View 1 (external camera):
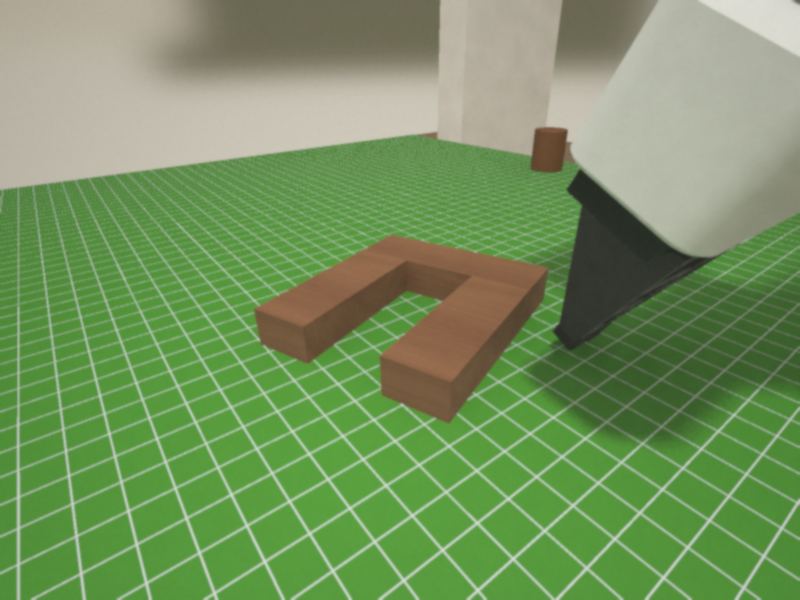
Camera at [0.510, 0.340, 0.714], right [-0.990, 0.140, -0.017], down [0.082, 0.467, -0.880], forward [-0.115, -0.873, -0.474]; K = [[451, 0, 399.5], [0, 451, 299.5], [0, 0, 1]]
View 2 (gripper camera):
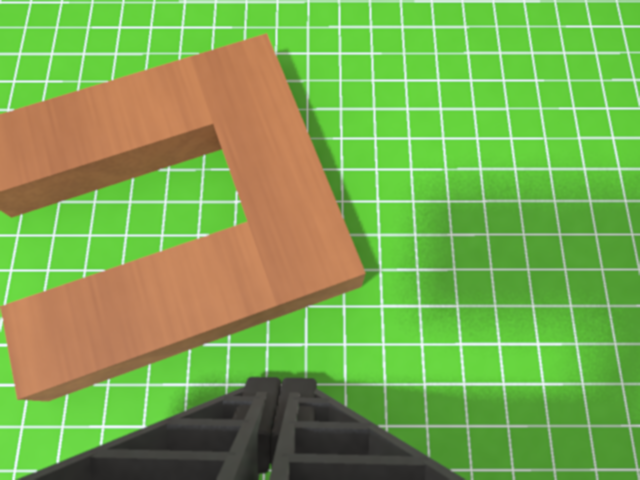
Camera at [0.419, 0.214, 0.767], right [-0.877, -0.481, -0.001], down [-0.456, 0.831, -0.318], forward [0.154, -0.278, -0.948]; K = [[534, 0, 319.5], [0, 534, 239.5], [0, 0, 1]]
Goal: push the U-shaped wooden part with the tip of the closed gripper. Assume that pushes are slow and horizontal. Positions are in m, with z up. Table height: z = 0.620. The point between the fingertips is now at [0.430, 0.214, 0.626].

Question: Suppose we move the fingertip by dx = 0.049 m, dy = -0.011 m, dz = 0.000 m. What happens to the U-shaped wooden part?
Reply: It slides, and turns clockwise by about 20° (seen from above).
